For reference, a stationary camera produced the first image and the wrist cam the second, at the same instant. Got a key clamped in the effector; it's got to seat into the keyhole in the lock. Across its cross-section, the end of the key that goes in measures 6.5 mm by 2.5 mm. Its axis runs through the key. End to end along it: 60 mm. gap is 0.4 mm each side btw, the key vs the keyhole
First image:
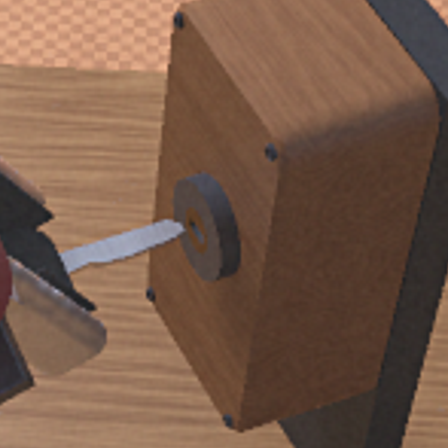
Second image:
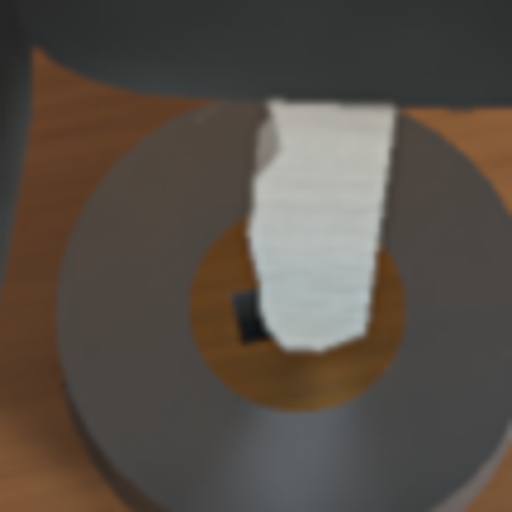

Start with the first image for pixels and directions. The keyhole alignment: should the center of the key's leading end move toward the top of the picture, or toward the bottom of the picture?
Down
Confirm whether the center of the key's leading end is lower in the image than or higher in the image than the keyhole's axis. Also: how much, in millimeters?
1.5 mm higher
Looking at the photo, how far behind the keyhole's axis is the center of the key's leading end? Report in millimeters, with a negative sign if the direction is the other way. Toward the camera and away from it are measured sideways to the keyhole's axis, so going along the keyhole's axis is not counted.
-2.5
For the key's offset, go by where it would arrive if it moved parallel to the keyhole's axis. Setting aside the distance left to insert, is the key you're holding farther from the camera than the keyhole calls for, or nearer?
Nearer
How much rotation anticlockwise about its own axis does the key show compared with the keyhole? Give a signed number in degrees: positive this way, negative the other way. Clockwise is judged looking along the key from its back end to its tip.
-14.8
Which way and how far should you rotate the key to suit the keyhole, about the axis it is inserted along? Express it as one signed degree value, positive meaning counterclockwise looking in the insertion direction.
+14.8°
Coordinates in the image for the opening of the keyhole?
(196, 230)
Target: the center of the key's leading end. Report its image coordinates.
(181, 229)
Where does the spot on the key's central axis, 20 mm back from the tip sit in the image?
(110, 251)
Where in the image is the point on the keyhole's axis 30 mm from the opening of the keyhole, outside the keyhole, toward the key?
(89, 263)
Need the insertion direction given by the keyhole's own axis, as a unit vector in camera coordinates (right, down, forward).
[0.94, -0.30, 0.16]
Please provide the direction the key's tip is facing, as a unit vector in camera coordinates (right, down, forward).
[0.94, -0.31, 0.16]
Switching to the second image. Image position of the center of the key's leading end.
(303, 327)
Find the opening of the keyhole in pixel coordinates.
(297, 307)
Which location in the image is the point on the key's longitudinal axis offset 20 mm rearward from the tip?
(315, 186)
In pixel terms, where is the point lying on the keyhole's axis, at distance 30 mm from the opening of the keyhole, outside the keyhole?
(317, 83)
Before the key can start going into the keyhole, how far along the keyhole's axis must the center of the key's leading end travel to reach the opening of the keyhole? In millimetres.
4.6 mm
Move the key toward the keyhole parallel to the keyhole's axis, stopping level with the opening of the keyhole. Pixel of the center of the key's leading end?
(301, 356)
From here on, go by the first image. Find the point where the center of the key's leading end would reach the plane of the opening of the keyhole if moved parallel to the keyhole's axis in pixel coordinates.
(198, 224)
